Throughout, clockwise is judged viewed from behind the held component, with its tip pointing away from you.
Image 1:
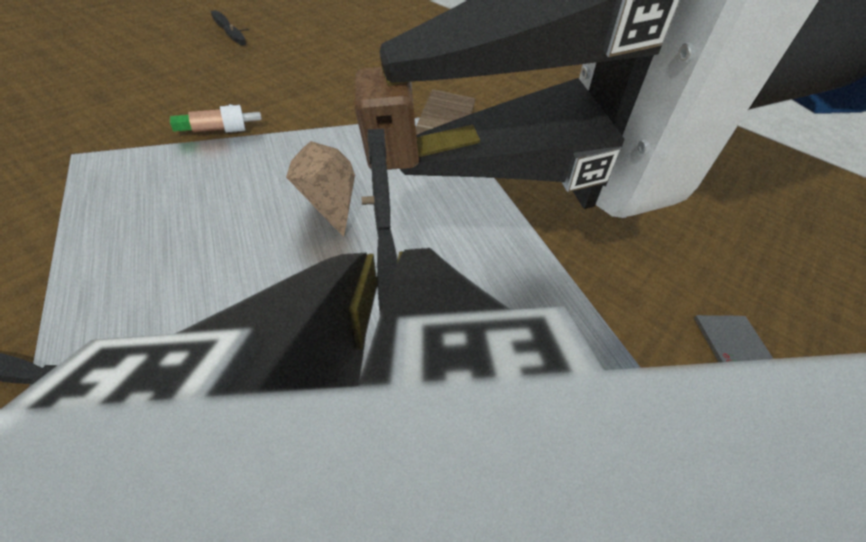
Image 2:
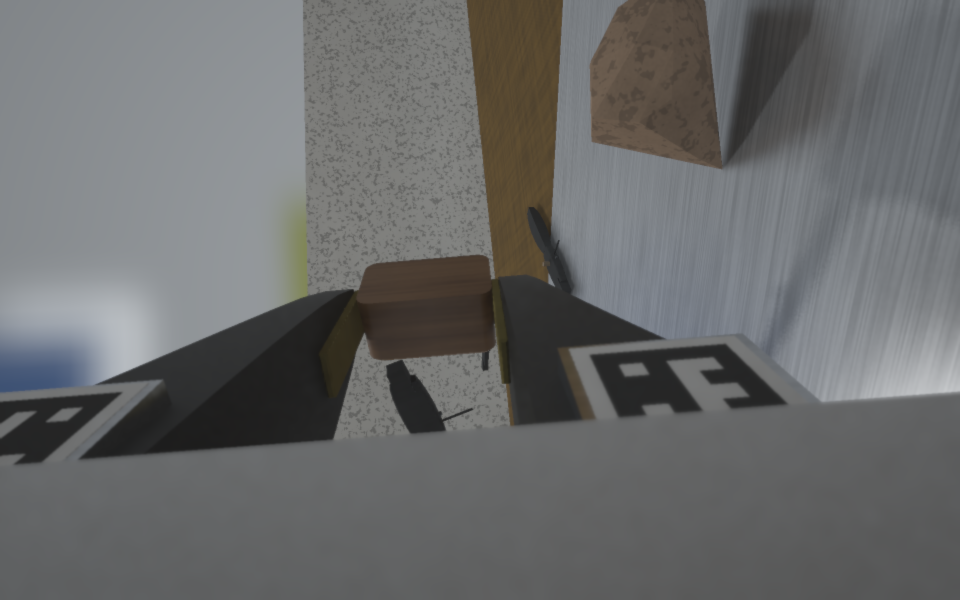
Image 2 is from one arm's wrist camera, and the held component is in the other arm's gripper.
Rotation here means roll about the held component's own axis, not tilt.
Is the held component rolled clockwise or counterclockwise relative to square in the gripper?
clockwise

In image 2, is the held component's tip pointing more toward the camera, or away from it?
toward
